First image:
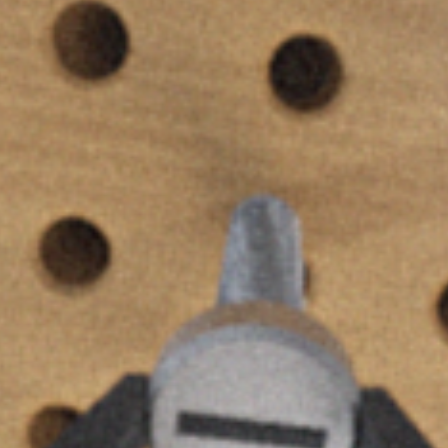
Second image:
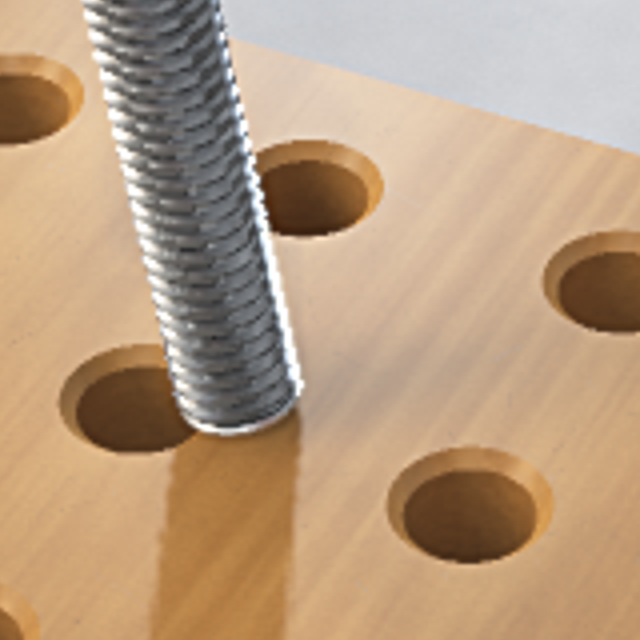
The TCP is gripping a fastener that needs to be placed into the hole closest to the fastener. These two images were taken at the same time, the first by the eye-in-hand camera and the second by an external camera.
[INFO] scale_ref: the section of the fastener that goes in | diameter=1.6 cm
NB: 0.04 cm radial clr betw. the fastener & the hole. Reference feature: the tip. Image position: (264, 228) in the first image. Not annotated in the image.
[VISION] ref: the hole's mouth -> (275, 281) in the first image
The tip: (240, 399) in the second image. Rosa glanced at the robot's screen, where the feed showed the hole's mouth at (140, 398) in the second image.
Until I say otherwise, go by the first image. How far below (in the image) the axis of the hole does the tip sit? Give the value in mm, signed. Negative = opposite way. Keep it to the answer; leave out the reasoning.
-12.6
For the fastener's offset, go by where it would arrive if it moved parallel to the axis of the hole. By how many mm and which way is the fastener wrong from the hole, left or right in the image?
2.4 mm left
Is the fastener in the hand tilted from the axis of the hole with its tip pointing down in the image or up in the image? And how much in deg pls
7 deg up
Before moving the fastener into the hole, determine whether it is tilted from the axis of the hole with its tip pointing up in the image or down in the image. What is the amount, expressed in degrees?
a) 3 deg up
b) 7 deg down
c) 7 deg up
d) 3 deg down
c
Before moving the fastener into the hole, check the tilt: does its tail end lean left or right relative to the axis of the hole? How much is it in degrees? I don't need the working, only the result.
1 deg left
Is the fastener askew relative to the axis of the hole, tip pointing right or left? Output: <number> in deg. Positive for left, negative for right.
-1
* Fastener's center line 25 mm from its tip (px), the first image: (262, 265)
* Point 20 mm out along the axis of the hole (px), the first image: (275, 303)
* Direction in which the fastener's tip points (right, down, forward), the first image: [0.00, -0.45, 0.90]
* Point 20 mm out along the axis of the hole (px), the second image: (128, 278)
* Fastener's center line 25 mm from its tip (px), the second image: (205, 242)
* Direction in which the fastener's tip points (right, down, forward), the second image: [0.12, 0.73, 0.67]
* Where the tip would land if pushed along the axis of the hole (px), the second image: (240, 405)
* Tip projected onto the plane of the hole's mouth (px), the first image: (264, 227)
